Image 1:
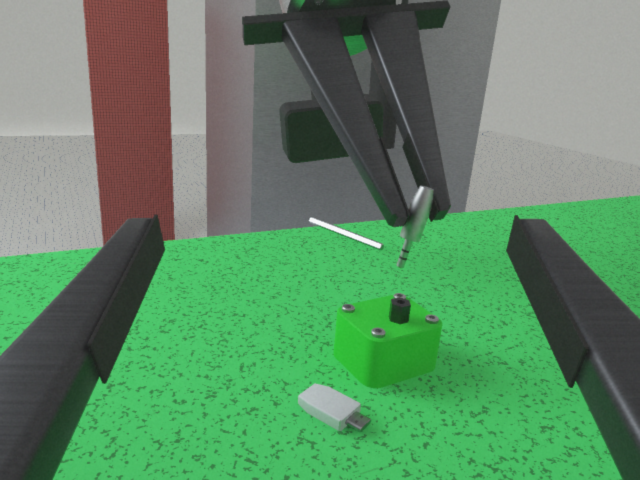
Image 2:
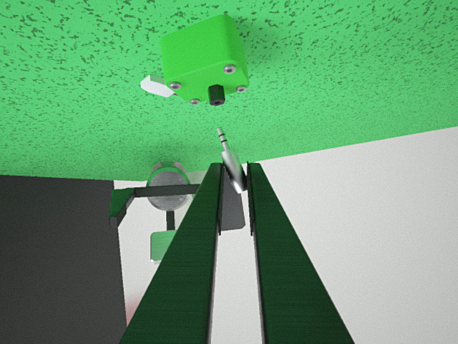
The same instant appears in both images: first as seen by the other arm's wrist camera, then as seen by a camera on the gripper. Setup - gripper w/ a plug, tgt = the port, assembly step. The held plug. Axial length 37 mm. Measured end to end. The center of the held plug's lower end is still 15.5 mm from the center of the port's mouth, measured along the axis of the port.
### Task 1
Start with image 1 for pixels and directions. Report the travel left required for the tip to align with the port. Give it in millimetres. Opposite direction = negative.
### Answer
-2.4

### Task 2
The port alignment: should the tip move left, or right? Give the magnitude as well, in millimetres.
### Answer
2.4 mm right

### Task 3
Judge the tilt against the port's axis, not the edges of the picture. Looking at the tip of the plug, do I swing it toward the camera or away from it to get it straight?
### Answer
Away

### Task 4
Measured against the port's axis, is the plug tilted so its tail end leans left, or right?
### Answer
right

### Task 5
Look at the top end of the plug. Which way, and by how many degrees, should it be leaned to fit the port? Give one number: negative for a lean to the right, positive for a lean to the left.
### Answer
+11°

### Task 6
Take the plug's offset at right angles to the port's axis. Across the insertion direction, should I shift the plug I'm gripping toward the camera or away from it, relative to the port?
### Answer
I should shift it toward the camera.

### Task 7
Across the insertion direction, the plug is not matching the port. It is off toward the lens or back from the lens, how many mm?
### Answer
Back from the lens, 2.5 mm.
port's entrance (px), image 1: (400, 302)
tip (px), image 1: (399, 267)
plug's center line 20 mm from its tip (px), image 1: (414, 225)
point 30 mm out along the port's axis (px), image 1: (409, 239)
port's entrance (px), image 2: (217, 102)
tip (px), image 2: (218, 127)
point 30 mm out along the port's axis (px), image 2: (225, 154)
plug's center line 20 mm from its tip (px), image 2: (231, 161)
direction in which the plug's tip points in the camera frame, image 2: [-0.35, -0.93, 0.11]
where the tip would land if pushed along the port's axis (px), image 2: (215, 100)
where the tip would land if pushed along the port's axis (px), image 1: (395, 298)

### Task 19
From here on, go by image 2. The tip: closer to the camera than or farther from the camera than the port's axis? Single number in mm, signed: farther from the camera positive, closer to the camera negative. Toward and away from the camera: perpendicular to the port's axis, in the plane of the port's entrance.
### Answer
-3.2

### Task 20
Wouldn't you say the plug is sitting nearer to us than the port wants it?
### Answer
Yes
